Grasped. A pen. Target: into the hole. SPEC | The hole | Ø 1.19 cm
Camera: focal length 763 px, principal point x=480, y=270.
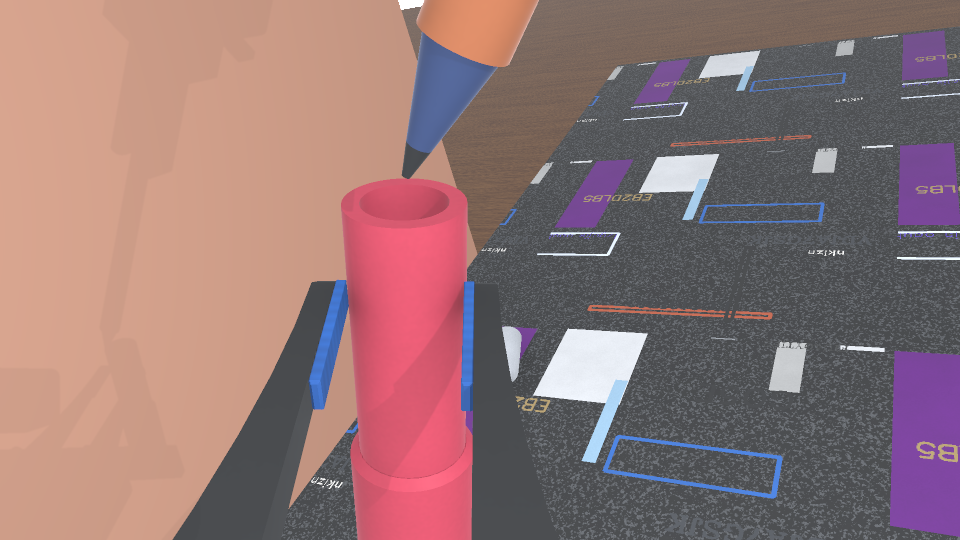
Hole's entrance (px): x=404, y=201
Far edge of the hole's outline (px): x=404, y=184
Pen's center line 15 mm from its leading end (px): x=461, y=47
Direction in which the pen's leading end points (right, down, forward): [-0.40, 0.77, 0.49]
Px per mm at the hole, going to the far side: 3.0
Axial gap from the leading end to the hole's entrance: 9.9 mm
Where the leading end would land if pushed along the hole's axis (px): x=408, y=258

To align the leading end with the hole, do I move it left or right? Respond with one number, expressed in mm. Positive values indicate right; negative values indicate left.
-0.3

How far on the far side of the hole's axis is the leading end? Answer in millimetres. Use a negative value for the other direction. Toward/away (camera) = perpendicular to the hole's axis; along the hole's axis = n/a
-16.3

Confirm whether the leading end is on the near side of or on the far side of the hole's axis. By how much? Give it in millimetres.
Near side, 16.3 mm

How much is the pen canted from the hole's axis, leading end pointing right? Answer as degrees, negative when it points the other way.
-22

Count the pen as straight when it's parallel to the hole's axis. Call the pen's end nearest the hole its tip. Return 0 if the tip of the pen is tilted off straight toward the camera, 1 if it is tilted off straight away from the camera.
1
